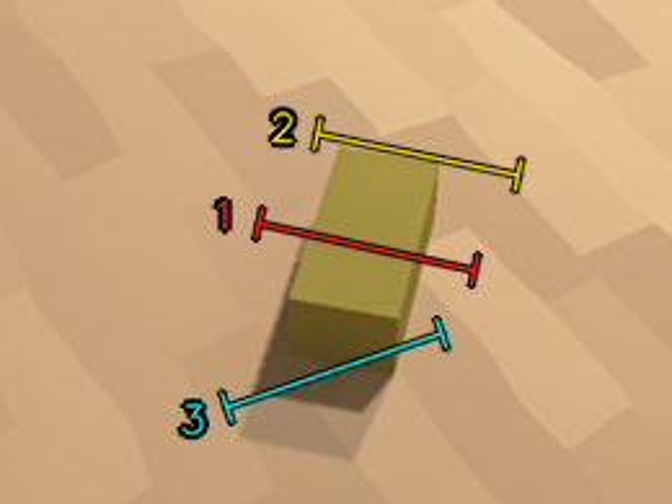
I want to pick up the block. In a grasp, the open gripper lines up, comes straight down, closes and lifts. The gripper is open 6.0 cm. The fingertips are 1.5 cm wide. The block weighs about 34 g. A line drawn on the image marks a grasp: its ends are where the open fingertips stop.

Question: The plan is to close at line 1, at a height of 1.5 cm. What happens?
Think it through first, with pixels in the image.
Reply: Open fingertips: (259, 223) and (474, 270)
Way in: clear.
The fingers overlap it by 0.7 cm from their tips.
Width at the pads: 2.8 cm
Once gripped, the pads press on it head-on.
Weight: about 34 g
Center of mass: (365, 257), 0.1 cm horizontally from the middle of where it's gripped
The pads can hold that.
Answer: It's held firmly, and lifts cleanly.
